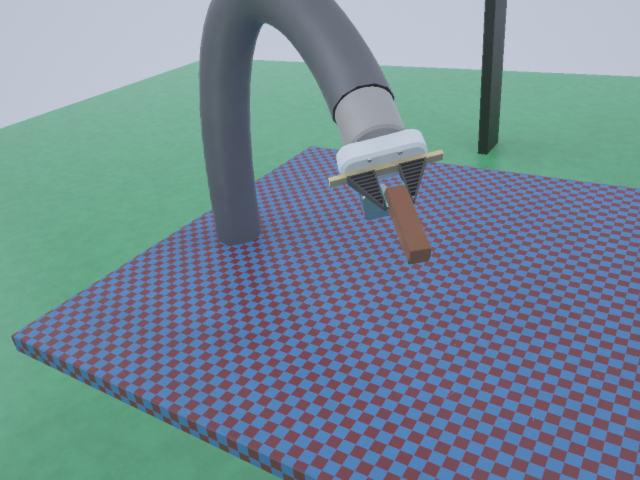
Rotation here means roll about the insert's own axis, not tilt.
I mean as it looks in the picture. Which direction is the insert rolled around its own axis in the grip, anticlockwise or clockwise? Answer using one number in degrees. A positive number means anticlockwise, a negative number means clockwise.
-7.3
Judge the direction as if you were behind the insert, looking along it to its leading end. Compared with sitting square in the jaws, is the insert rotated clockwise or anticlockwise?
Anticlockwise
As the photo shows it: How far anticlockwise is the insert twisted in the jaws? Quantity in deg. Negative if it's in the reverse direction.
-7.3
